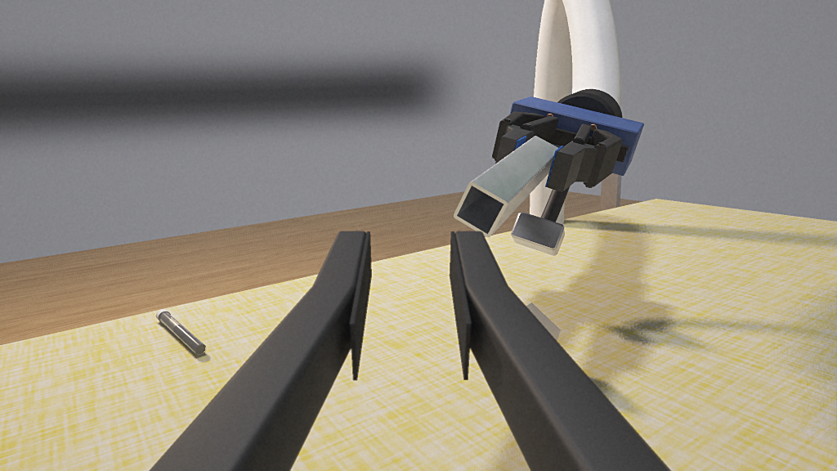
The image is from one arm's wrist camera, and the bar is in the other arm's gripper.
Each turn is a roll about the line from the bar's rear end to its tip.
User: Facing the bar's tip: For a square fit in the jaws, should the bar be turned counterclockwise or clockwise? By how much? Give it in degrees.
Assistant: Counterclockwise, 14°
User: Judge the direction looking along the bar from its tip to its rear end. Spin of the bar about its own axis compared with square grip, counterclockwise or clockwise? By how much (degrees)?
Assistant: Clockwise, 14°
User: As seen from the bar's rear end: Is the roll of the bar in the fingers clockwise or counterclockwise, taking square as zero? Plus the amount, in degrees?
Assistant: Counterclockwise, 14°
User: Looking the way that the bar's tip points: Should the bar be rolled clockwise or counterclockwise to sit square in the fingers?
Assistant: Clockwise
